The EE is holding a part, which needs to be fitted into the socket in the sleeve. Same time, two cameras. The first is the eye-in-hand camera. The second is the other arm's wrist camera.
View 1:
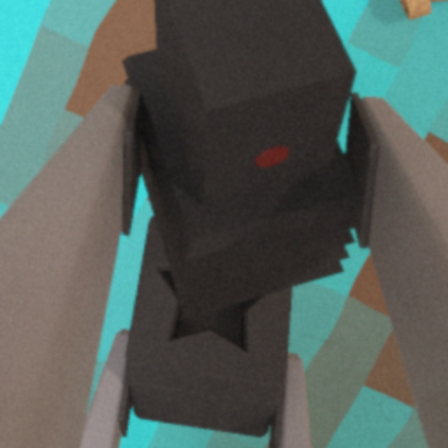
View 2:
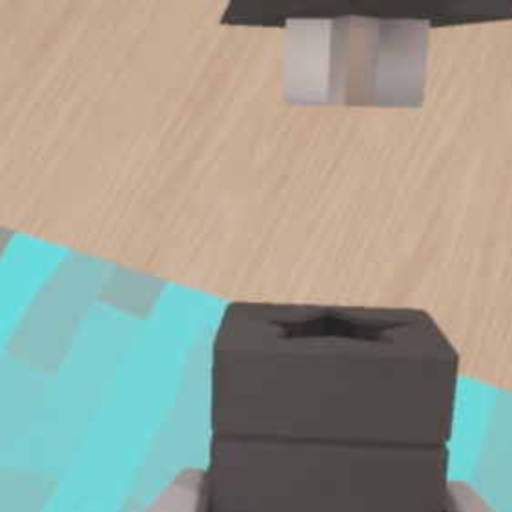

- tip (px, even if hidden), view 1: [229, 226]
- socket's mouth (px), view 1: [214, 294]
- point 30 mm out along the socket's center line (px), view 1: [220, 231]
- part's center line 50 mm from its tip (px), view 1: [244, 71]
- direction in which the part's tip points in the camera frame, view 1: [0.01, 0.56, 0.83]
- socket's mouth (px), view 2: [331, 325]
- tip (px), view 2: [355, 106]
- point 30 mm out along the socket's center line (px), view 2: [344, 101]
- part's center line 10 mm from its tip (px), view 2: [360, 25]
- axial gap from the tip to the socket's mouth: 29 mm
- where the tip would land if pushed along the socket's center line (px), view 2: [341, 323]
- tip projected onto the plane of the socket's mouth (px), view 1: [222, 288]

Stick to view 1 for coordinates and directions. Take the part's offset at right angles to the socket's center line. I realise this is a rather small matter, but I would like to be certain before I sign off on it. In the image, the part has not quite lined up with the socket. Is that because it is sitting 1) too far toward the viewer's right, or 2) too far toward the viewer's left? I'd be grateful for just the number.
1

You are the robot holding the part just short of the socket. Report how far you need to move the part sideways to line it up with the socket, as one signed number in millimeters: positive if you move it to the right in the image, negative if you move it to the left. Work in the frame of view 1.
-2 mm

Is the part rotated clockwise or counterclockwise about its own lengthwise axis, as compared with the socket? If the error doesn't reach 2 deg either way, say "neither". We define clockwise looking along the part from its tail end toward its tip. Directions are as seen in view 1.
counterclockwise

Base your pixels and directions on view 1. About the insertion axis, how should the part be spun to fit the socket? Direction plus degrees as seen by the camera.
CW 24.7°

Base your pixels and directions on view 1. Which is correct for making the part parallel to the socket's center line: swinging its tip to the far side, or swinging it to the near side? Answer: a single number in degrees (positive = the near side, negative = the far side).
+1.0

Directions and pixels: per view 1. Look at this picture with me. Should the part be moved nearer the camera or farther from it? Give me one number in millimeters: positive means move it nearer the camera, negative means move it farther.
+1 mm

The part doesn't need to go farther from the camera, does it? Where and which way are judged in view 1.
No, it doesn't.

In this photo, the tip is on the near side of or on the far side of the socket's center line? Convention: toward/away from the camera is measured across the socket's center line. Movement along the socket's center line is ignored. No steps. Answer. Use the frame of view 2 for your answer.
far side

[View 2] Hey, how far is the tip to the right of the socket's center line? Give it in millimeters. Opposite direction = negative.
+1

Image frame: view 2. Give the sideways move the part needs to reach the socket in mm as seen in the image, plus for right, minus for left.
-1 mm
